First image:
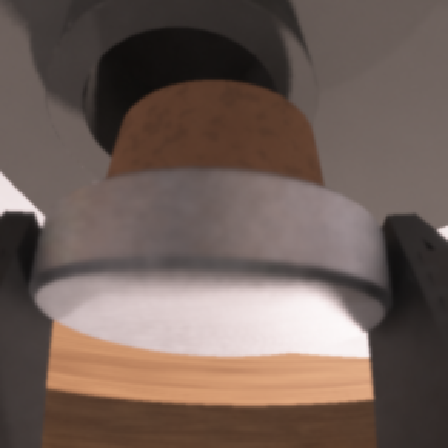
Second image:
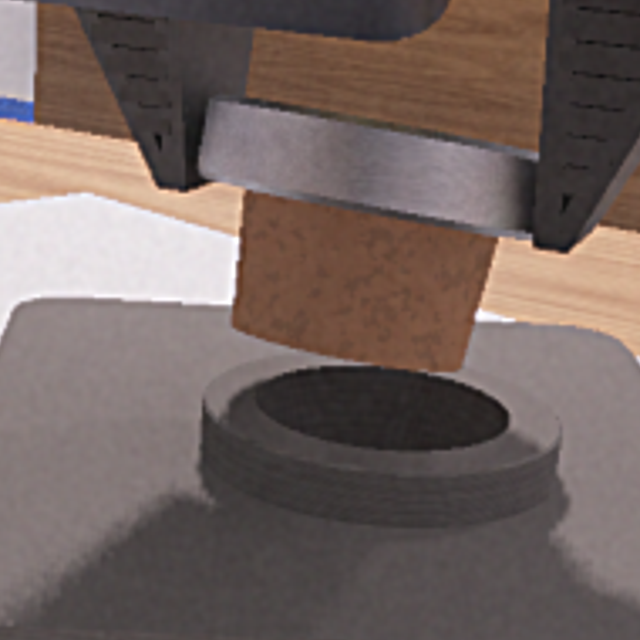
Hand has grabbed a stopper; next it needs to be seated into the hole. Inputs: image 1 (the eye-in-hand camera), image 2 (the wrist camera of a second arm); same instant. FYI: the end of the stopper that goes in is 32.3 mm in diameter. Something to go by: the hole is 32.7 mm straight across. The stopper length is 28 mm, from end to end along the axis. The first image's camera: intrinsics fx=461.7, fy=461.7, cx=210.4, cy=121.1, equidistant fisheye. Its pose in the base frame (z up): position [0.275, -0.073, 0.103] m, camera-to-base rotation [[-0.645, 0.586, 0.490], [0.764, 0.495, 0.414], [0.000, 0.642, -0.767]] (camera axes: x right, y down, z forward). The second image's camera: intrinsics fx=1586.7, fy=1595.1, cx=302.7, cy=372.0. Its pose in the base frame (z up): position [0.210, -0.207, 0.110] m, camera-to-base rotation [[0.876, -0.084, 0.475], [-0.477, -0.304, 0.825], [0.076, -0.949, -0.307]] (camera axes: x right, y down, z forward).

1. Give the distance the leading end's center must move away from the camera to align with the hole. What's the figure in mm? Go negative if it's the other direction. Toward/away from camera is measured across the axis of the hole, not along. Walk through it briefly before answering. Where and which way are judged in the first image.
The first image: leading end at (216, 147), hole at (180, 114)
The second image: leading end at (346, 345), hole at (382, 405)
Let g be the gap along the axis, d the offset away from the first image's camera, and s the offset to the right in the first image
s ≈ 6.0 mm
In the first image it looks 4.5 mm out along the axis: 0.63 g + 0.77 d - 0.05 s = 4.5
In the second image it looks 7.1 mm out along the axis: 0.95 g + 0.3 d + 0.11 s = 7.1
Solving: g = 6.5 mm, d = 0.9 mm
So: -0.9
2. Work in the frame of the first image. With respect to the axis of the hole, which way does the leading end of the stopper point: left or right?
right
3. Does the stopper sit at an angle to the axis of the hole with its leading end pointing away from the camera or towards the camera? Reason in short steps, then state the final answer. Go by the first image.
If it were straight, the stopper would be seen about 43° from end-on
It's seen about 55° from end-on
Its tail end leans 55 - 43 = 12° away from the camera, so its leading end points towards the camera
So: towards
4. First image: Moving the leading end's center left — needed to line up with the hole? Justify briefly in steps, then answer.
Leading end at (216, 147), hole at (180, 114)
Gap along the axis ≈ 6.6 mm
Pushed straight in, it lands at (216, 120)
Its miss has a component of 36.6 px right
Scale that way ≈ 6.06 px/mm
Offset = 36.6 / 6.06 = 6.0 mm
So: yes
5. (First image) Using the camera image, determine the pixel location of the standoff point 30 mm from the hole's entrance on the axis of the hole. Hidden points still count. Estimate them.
(168, 274)
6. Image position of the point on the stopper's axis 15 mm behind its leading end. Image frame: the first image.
(213, 235)
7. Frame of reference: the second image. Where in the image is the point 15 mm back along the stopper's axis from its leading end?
(368, 229)
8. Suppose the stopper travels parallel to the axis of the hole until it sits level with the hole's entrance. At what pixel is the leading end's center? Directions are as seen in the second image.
(341, 394)
